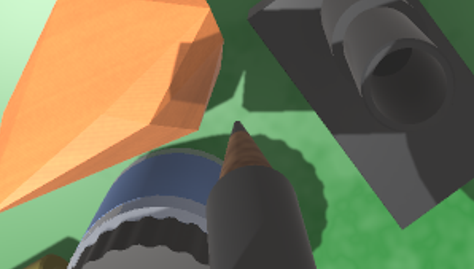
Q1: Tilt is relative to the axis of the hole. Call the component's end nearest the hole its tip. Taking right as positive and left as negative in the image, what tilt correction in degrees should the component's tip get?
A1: 5°

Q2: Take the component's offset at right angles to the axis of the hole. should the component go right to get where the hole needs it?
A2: yes

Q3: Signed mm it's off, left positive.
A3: 24.7 mm

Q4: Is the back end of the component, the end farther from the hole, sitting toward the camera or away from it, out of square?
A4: Away from it

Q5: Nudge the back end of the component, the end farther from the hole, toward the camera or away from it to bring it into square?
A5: Toward the camera

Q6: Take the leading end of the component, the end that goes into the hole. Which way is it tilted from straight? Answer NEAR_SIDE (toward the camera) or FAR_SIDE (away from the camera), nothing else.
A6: NEAR_SIDE
